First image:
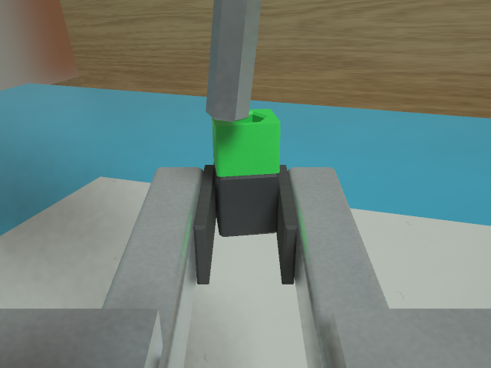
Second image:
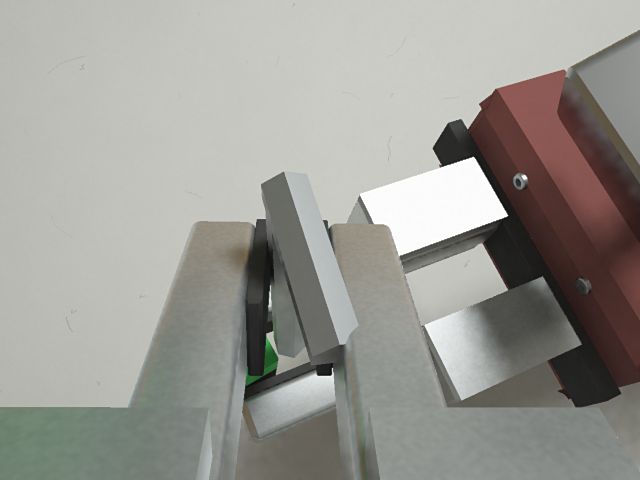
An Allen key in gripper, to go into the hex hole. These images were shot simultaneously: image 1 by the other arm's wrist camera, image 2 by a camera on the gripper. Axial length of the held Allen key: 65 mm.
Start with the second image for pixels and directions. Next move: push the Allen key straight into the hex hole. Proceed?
Not yet. Swing the Allen key's tail end 3° right and 6° down in the image, pivoting on its leading end. Twist it 15° counterclockwise, as seen from its tail end. Move the Allen key 10.1 mm left and 1.0 mm down in the image. Then guide it straight in.
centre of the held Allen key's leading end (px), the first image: [226, 116]
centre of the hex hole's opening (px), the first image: [244, 116]
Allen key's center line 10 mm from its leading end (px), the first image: [232, 58]
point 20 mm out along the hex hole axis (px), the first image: [243, 8]
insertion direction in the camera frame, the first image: [0.01, 0.92, 0.40]
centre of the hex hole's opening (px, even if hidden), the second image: [245, 348]
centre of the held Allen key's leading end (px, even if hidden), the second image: [289, 343]
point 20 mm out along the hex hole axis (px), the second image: [243, 330]
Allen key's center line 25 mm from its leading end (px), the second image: [290, 303]
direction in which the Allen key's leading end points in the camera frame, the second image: [-0.05, 0.46, 0.89]
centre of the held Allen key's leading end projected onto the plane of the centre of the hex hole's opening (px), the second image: [289, 345]
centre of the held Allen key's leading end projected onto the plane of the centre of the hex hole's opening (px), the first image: [227, 131]
